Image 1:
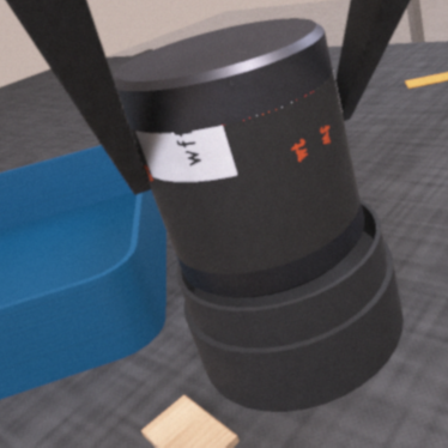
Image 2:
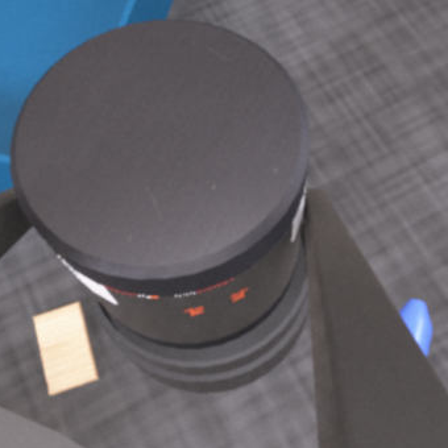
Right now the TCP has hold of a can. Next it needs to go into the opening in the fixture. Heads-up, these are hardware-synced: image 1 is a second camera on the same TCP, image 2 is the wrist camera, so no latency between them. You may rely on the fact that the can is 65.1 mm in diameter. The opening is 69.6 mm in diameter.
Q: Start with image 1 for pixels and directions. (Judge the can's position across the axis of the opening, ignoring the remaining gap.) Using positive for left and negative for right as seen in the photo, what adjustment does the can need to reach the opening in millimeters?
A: -1.4 mm

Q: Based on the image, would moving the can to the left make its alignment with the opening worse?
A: Yes
